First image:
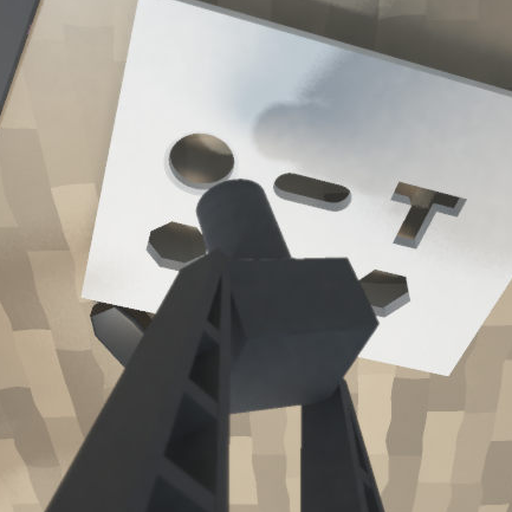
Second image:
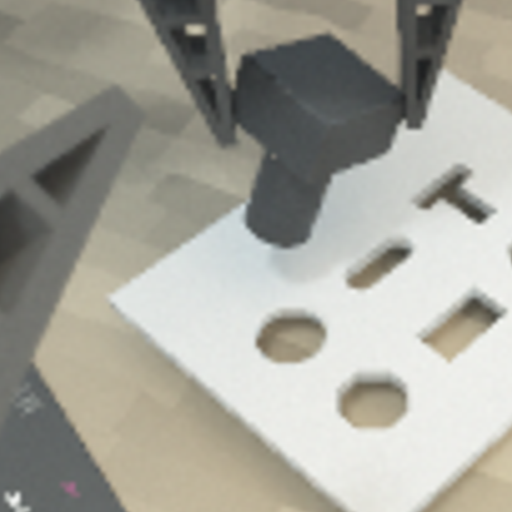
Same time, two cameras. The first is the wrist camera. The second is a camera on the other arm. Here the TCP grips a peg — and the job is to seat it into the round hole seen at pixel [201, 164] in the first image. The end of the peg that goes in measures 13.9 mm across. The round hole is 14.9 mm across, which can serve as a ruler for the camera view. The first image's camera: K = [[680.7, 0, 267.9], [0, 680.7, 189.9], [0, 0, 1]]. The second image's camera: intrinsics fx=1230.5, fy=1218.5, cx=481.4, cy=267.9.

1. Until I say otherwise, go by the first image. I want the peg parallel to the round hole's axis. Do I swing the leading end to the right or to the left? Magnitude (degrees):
right, 19°
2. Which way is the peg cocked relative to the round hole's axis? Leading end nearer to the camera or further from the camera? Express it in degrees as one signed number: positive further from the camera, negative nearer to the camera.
-10
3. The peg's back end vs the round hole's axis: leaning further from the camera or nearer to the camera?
further
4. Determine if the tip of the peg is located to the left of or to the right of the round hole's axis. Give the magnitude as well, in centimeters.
right, 0.72 cm
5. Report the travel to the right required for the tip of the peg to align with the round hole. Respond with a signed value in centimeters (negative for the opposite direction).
-0.72
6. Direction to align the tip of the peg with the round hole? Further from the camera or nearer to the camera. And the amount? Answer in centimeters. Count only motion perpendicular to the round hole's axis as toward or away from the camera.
further, 0.64 cm
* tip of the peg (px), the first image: [231, 205]
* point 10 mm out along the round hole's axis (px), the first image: [197, 189]
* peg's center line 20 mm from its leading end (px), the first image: [260, 287]
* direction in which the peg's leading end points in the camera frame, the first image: [-0.29, -0.69, 0.66]
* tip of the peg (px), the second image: [277, 224]
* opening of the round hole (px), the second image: [290, 332]
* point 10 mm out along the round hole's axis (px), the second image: [285, 303]
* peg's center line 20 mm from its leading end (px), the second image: [303, 147]
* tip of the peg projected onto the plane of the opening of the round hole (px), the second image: [288, 296]
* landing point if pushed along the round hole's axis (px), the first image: [236, 144]
